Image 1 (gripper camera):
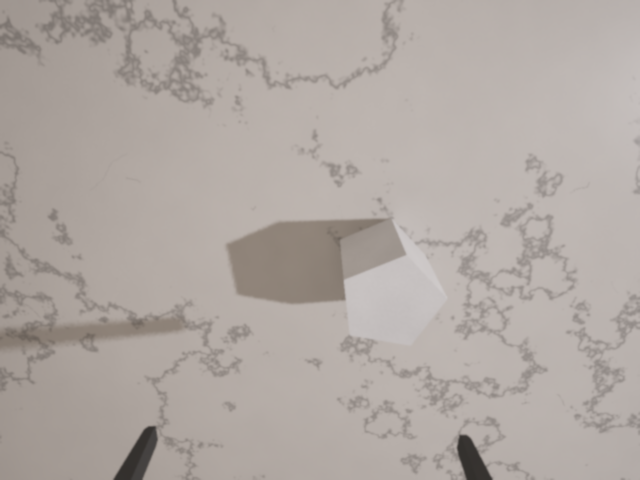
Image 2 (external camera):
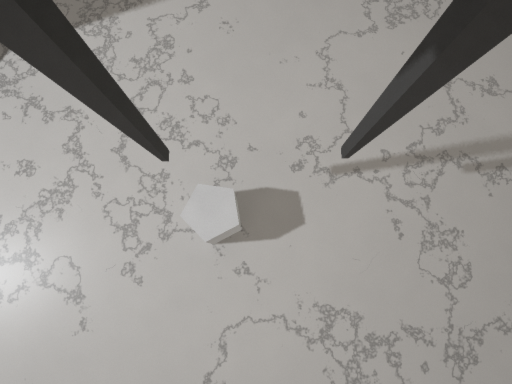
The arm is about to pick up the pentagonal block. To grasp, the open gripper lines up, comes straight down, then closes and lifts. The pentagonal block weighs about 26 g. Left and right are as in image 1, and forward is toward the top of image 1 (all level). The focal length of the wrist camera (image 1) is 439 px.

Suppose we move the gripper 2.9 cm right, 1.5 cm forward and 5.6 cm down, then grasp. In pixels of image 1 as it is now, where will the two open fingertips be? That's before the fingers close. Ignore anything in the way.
(277, 286) and (495, 293)

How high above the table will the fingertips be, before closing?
1.5 cm

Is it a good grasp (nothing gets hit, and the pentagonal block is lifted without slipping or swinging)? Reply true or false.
true

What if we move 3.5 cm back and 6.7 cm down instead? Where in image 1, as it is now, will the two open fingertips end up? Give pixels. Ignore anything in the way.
(219, 371) and (405, 377)
